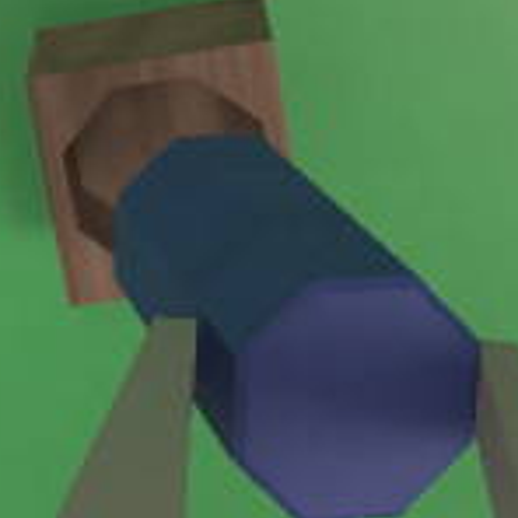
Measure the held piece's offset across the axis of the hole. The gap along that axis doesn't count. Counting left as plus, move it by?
6 mm
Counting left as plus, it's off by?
-6 mm
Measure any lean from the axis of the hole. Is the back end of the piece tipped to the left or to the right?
right
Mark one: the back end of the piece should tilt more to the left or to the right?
left
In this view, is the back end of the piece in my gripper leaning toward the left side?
No
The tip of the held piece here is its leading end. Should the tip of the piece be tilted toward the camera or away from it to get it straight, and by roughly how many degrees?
Toward the camera, 2.5°
